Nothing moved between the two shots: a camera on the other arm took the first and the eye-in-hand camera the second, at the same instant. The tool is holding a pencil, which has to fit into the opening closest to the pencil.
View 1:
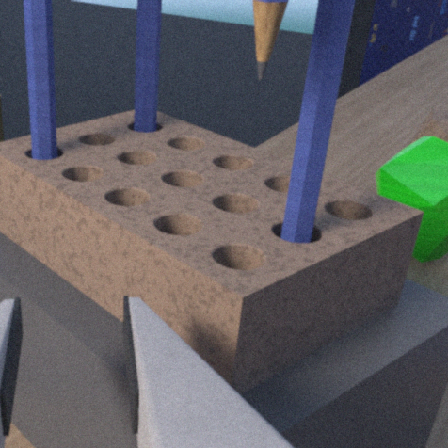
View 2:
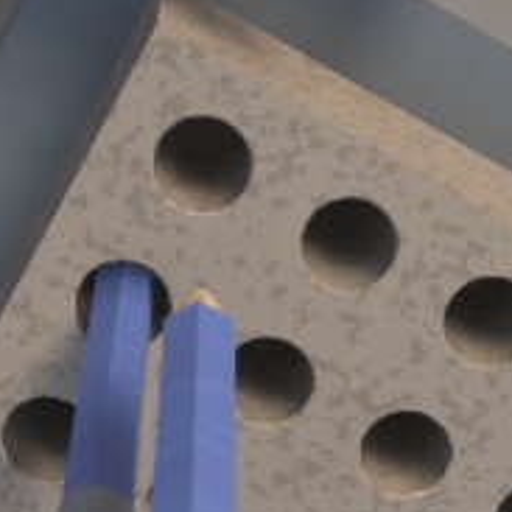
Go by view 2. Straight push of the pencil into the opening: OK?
Yes. It's lined up and straight, so push it straight in.
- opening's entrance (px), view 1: (238, 256)
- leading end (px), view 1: (260, 79)
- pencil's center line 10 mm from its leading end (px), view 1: (266, 31)
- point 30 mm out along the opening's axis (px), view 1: (253, 141)
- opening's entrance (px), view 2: (202, 165)
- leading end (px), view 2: (201, 286)
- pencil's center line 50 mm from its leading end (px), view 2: (196, 466)
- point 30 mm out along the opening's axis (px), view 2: (199, 237)
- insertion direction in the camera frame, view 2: [-0.02, -0.46, 0.89]
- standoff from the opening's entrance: 43.5 mm
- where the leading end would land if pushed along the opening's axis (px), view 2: (204, 176)
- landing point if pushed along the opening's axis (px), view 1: (239, 253)
